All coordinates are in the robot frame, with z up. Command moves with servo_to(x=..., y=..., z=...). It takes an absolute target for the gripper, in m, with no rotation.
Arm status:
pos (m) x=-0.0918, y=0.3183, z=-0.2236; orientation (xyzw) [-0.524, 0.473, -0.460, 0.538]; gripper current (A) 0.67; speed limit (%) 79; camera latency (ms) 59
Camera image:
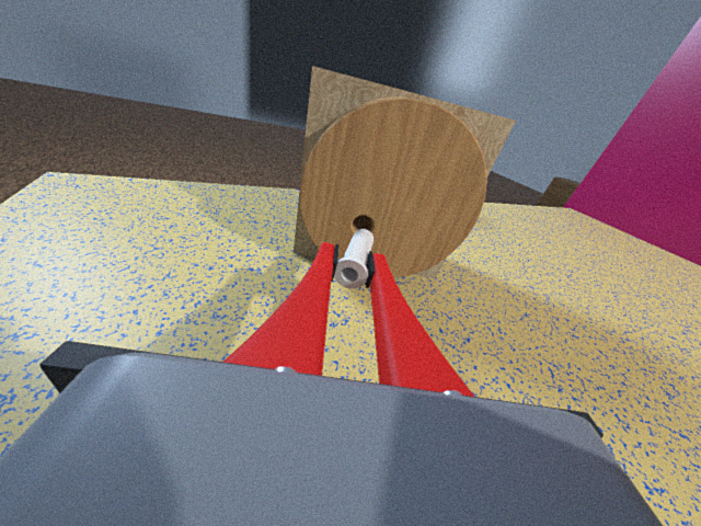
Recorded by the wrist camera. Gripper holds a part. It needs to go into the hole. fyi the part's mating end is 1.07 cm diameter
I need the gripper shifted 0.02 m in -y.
servo_to(x=-0.0918, y=0.2983, z=-0.2236)
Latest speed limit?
79%
